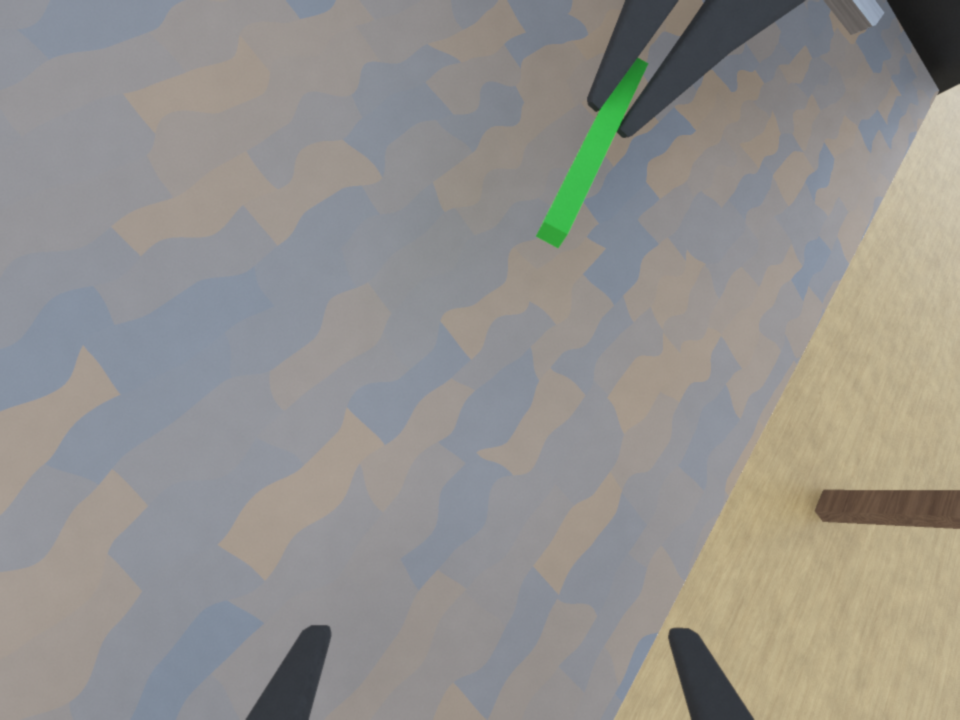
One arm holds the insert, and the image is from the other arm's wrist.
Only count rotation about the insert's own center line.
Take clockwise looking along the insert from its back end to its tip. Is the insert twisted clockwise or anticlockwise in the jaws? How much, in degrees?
clockwise, 17°
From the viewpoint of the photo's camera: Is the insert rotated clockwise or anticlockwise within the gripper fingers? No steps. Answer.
anticlockwise
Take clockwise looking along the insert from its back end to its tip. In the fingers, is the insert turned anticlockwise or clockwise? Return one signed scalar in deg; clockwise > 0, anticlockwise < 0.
17
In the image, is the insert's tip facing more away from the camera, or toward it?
toward
